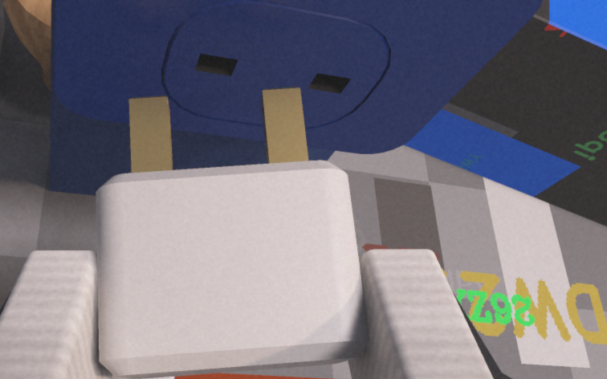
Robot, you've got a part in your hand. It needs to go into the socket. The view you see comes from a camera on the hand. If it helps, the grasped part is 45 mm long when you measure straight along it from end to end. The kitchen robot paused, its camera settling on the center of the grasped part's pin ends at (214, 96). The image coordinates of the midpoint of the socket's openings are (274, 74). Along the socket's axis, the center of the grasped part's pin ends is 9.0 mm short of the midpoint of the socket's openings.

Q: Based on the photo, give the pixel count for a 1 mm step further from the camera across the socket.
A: 3.6

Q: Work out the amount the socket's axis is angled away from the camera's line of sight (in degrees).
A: 51.1°

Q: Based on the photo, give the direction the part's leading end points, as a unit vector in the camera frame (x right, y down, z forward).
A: [-0.07, -0.97, 0.25]

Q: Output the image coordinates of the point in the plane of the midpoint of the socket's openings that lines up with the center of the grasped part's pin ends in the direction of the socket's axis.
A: (213, 54)

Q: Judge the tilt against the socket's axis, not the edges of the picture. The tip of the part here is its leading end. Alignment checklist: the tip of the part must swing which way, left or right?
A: right

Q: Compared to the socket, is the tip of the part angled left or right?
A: Left.

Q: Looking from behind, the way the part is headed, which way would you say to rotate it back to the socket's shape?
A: Clockwise.

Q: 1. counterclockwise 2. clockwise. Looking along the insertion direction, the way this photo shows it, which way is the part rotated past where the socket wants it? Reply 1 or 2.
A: 1

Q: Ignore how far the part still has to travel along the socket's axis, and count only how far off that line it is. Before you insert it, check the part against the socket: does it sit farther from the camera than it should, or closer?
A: Closer

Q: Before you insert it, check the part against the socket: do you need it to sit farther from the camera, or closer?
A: Farther

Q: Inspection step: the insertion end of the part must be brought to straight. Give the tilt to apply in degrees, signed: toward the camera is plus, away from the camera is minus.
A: -9.2°

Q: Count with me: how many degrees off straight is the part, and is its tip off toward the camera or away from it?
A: 9.2 degrees, toward the camera.
